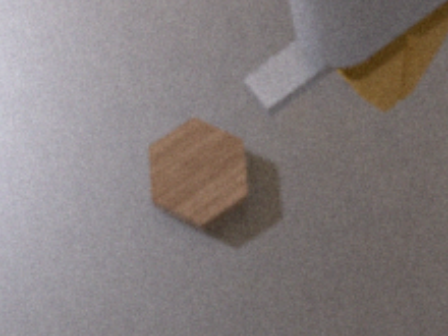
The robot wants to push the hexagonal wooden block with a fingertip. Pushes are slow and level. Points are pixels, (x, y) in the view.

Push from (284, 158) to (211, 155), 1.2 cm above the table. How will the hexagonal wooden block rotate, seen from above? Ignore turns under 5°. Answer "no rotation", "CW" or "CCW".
CCW
